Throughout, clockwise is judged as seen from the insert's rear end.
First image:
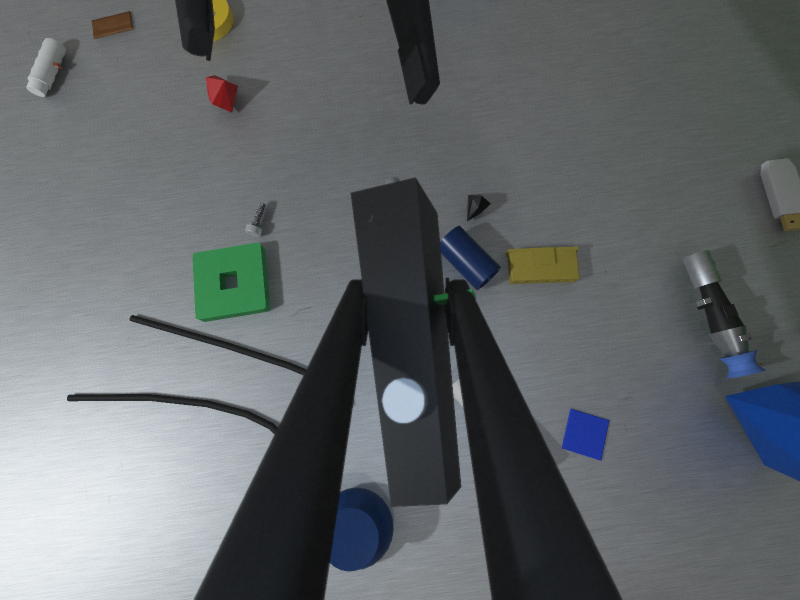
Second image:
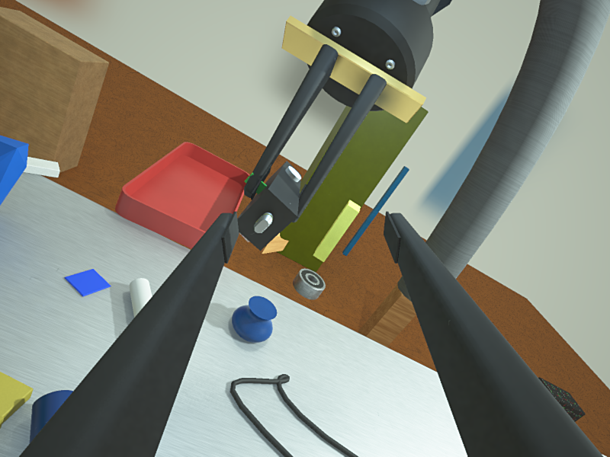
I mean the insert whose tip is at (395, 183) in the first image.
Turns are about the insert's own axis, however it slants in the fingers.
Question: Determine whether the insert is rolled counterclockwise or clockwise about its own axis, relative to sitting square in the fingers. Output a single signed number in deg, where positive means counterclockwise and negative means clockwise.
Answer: 16

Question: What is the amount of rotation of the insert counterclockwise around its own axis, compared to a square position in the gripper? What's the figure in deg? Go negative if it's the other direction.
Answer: 16
